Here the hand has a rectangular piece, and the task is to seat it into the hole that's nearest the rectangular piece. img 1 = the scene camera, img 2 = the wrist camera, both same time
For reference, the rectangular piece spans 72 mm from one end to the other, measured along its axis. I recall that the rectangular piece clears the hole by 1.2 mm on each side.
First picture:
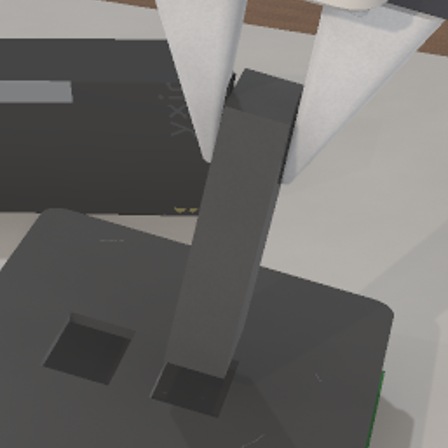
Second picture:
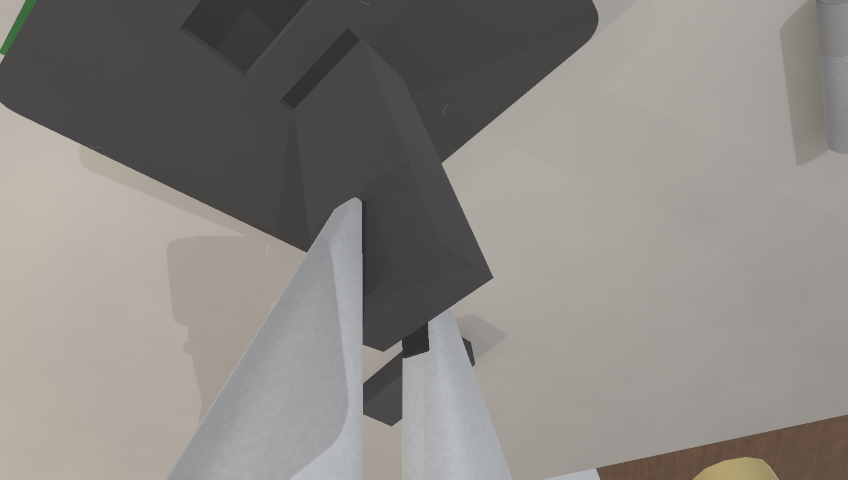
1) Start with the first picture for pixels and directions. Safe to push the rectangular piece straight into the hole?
No. Shift the rectangular piece 0.4 cm nearer to the camera. Then guide it straight in.
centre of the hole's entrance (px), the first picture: (195, 379)
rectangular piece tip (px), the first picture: (204, 344)
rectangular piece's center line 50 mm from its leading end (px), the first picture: (246, 175)
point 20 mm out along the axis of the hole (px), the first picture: (211, 314)
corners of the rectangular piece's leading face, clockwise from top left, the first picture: (186, 312), (243, 328), (223, 378), (163, 361)
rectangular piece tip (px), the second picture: (348, 93)
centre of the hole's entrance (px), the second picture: (336, 87)
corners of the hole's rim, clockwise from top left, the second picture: (347, 27), (393, 72), (327, 137), (278, 101)
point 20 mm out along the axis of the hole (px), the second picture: (346, 124)
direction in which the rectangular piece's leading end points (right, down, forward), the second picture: [-0.25, -0.72, 0.65]
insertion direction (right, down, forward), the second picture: [-0.25, -0.72, 0.65]
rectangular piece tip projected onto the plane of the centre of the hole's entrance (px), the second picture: (344, 78)
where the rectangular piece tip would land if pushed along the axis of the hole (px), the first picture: (197, 372)
